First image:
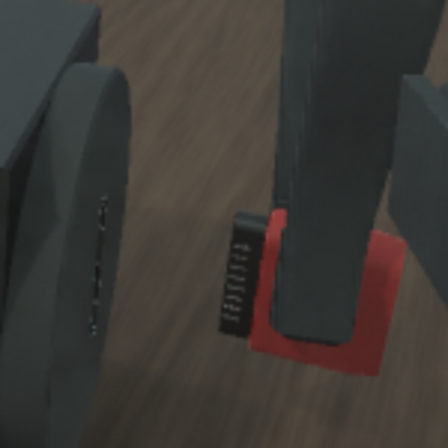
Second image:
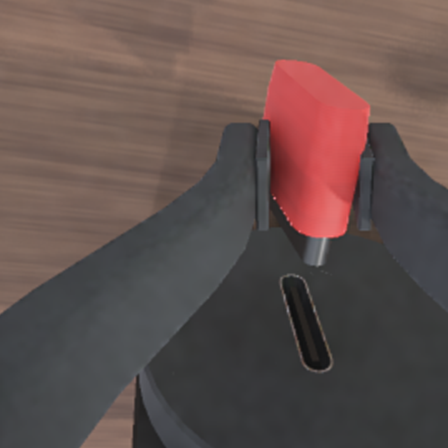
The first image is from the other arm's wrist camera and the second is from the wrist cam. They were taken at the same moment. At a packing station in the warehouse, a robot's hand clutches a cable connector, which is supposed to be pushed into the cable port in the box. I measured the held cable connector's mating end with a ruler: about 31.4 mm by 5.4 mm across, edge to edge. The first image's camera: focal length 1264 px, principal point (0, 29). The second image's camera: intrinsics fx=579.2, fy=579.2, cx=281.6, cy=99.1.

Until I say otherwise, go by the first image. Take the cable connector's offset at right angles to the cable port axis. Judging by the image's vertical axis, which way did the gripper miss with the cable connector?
Up
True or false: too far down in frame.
False
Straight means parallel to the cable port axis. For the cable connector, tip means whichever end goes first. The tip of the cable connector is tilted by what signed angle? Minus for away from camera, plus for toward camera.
-2.6°
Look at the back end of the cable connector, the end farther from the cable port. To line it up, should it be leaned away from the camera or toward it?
Away
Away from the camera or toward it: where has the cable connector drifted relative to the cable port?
Away from it
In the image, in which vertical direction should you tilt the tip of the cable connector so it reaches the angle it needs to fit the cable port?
Down
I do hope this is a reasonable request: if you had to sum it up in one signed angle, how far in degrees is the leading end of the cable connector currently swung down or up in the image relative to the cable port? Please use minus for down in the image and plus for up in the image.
+3.4°
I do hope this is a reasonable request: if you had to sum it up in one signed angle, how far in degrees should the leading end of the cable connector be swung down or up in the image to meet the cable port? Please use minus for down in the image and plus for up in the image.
-3.4°
